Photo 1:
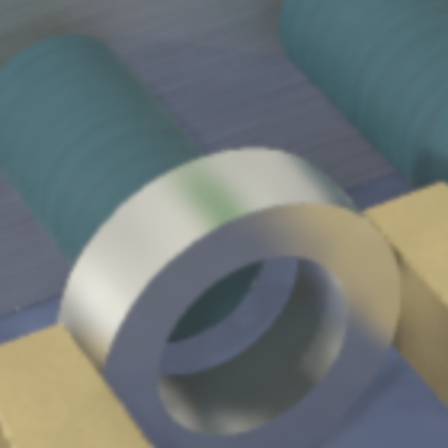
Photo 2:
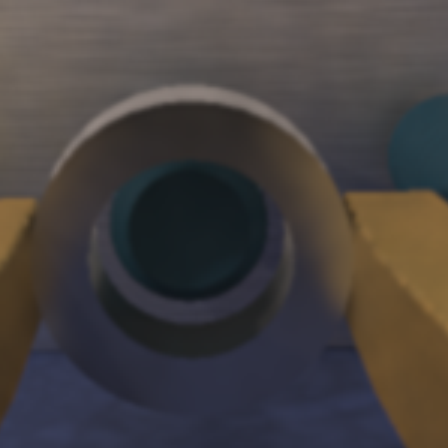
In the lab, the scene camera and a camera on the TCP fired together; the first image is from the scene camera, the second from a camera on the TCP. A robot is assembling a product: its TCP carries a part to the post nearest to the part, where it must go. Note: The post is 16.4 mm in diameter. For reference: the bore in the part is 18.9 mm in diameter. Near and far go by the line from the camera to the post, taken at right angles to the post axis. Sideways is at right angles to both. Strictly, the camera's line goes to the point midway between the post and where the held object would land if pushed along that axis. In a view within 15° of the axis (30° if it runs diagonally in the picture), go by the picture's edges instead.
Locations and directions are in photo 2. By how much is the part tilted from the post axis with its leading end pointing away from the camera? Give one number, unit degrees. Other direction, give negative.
0
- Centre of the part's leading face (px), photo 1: x=206, y=288
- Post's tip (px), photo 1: x=196, y=281
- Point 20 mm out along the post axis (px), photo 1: x=303, y=411
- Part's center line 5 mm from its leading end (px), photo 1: x=232, y=320
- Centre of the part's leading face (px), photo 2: x=190, y=232
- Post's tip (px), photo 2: x=188, y=230
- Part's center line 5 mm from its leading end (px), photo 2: x=190, y=247
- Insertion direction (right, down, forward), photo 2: [0.03, -0.11, 0.99]
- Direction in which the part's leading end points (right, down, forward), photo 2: [0.03, -0.11, 0.99]
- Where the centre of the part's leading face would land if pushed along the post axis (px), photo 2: x=190, y=227
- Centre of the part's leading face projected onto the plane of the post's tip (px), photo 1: x=198, y=278
